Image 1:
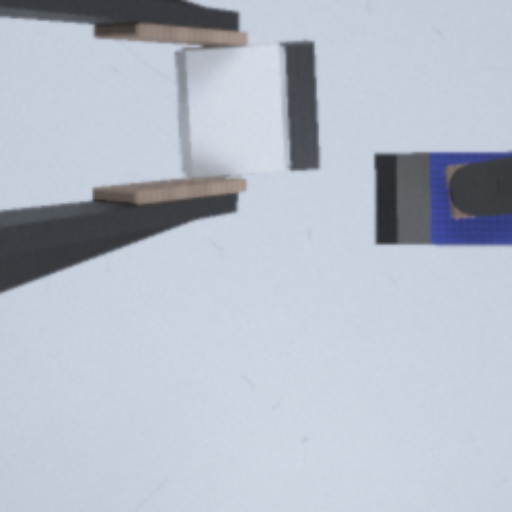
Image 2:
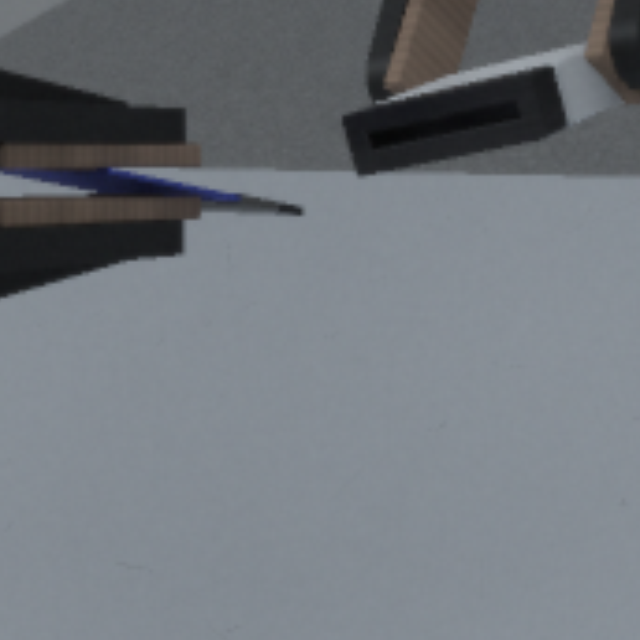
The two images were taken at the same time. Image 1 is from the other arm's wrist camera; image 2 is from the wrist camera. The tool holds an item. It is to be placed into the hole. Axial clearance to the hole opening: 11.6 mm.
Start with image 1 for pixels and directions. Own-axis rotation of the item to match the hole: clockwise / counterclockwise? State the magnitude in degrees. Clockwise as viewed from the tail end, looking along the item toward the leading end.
11.2° counterclockwise
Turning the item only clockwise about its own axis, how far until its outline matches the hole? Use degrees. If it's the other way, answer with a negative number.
-11.2
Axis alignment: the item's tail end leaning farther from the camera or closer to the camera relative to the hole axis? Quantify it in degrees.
21.4° closer
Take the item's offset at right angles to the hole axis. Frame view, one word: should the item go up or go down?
up
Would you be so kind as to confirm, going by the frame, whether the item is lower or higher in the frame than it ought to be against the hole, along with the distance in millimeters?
Lower, 17.9 mm
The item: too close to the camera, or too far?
Too far
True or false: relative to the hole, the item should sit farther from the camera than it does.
False
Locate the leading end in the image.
(375, 198)
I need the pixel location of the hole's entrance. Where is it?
(313, 104)
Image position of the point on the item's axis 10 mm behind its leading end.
(430, 198)
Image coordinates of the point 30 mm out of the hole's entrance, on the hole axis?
(472, 93)
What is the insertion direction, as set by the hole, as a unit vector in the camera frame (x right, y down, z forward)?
[-0.99, 0.07, -0.16]
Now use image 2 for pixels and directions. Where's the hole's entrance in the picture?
(440, 127)
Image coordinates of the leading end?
(239, 208)
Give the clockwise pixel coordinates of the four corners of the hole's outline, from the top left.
(366, 135), (513, 102), (518, 118), (370, 150)
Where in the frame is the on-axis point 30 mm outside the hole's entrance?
(275, 197)
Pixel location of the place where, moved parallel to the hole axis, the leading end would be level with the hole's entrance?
(300, 182)
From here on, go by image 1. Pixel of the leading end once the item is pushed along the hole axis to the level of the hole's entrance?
(314, 203)
